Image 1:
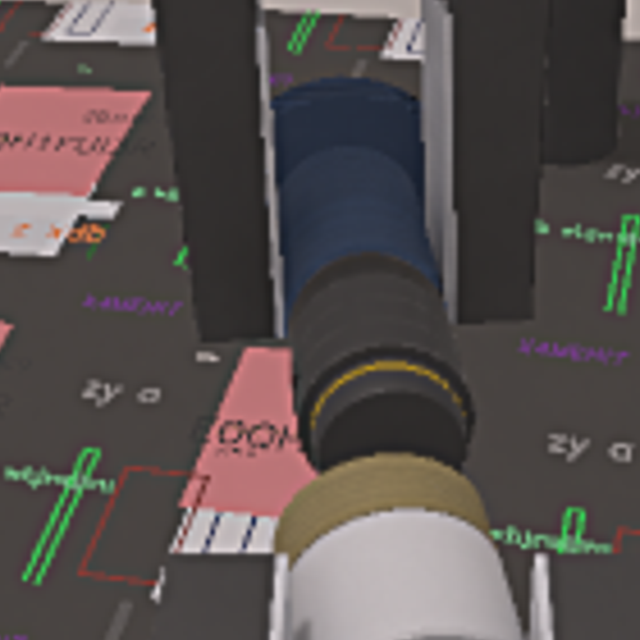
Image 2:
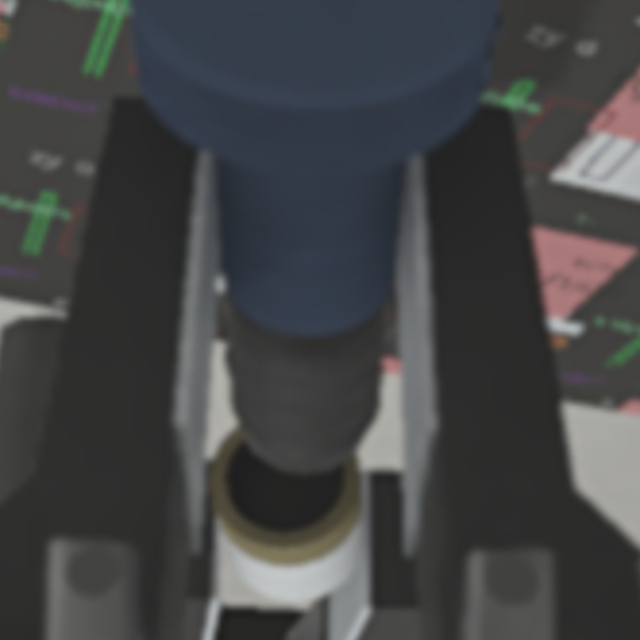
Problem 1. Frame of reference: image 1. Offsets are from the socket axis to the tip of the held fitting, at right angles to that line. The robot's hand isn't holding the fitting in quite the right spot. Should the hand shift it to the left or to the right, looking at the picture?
It should shift it to the left.
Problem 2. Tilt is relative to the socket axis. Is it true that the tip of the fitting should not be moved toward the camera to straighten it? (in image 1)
Yes
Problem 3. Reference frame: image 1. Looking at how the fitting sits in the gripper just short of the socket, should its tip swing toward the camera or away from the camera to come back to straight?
Its tip should swing 9° away from the camera.
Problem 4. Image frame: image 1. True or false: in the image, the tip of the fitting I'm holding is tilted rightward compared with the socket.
False
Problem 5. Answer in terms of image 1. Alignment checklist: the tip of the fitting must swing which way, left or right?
right
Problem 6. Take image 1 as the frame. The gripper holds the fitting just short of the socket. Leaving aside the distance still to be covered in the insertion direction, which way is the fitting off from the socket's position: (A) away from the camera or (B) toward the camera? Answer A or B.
A
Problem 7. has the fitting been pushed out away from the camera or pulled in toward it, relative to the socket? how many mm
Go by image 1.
pushed out away from the camera, 2.3 mm
